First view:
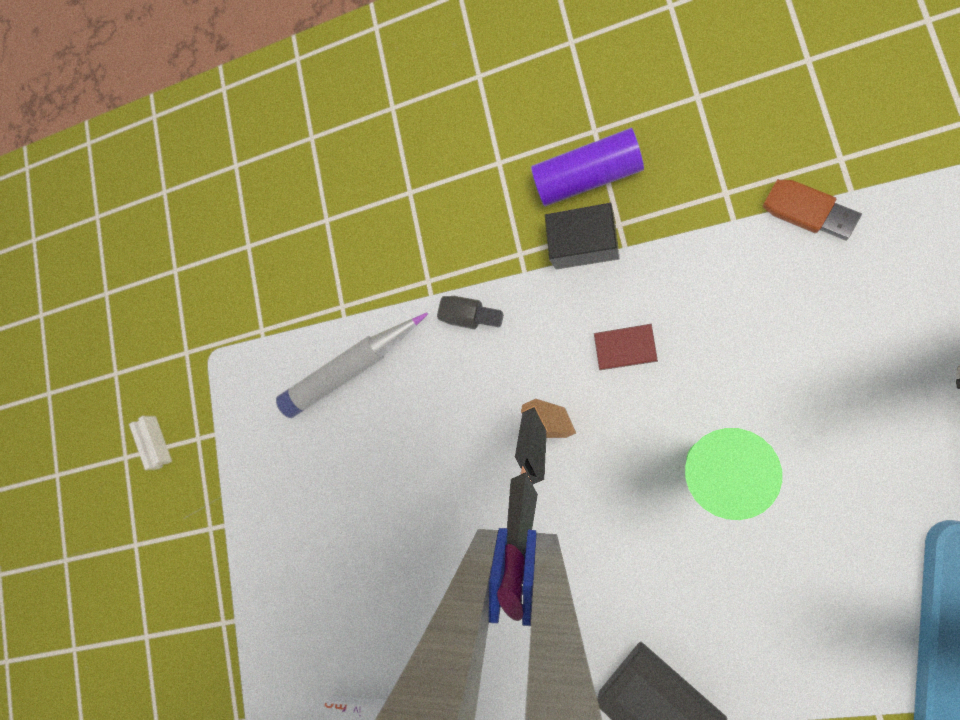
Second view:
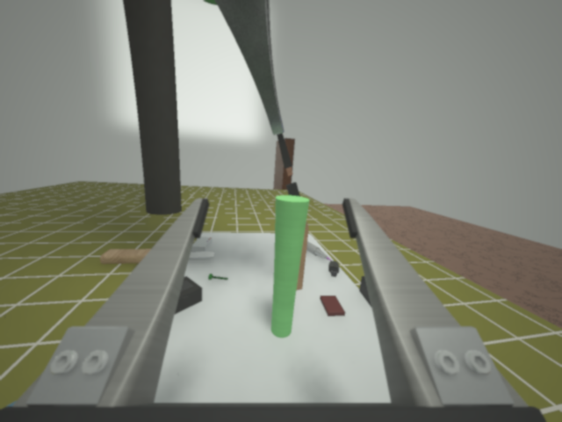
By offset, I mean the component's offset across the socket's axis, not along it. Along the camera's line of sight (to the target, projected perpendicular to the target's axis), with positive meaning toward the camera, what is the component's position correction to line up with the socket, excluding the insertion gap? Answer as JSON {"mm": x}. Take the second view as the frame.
{"mm": 0.7}
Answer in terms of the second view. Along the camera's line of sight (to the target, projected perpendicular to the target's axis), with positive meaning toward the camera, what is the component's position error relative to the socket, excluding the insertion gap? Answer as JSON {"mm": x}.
{"mm": -0.7}
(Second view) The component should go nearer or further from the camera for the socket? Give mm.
Nearer, 0.7 mm.
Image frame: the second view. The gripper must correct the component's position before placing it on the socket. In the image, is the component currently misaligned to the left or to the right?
To the right
